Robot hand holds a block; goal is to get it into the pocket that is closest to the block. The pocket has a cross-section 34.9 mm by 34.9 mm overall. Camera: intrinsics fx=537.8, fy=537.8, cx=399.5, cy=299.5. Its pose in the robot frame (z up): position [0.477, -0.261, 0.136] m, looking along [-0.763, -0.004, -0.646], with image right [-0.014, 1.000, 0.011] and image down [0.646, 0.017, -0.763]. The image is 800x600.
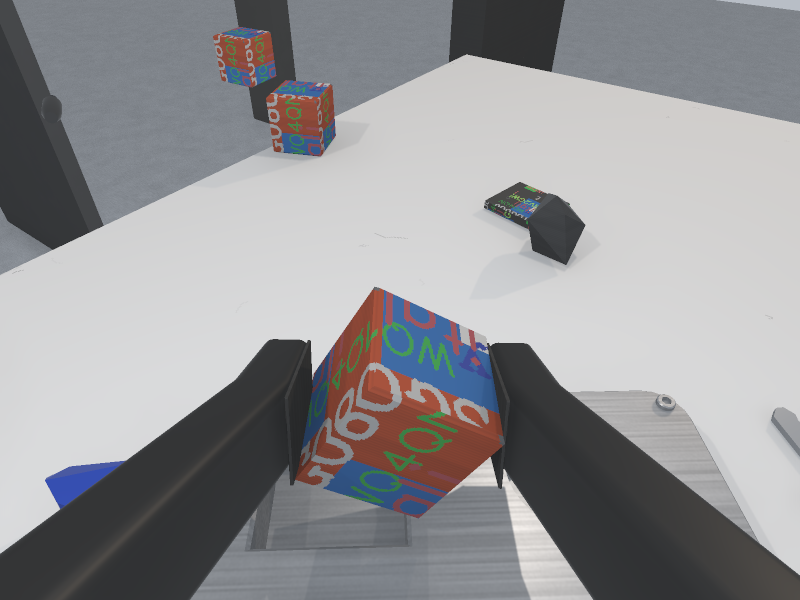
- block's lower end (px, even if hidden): (361,444)
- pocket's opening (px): (333,474)
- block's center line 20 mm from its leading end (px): (406,392)
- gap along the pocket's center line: 14 mm
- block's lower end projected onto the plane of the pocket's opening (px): (363,478)

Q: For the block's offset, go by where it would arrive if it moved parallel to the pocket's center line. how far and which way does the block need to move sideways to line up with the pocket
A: 7 mm left

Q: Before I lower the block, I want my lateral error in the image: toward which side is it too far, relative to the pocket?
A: The right.

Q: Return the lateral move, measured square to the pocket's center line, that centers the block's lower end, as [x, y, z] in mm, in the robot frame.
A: [-1.0, -7.4, 0.0]

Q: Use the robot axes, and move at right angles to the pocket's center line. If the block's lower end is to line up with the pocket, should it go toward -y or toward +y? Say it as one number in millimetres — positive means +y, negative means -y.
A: -7

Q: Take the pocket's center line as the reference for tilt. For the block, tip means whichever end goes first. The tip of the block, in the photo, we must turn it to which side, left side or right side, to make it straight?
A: right

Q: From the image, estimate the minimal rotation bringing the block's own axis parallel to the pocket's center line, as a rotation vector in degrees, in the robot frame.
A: [30, 2, 0]

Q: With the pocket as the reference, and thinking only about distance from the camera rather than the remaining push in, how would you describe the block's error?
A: Closer to the camera than the target

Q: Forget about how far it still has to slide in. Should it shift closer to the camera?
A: No

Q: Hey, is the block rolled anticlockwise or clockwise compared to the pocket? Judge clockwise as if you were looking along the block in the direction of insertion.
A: clockwise

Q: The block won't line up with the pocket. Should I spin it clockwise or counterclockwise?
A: Spin it 3° counterclockwise.
